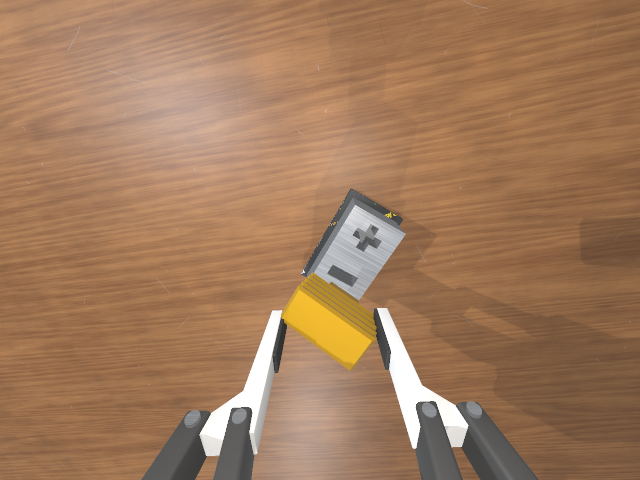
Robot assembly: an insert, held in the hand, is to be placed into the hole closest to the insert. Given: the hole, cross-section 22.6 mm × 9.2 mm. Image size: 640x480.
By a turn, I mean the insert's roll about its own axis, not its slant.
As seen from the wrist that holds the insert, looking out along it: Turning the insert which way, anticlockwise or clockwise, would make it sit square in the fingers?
anticlockwise
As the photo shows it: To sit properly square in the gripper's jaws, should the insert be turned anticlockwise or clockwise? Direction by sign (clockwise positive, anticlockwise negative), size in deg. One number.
-32
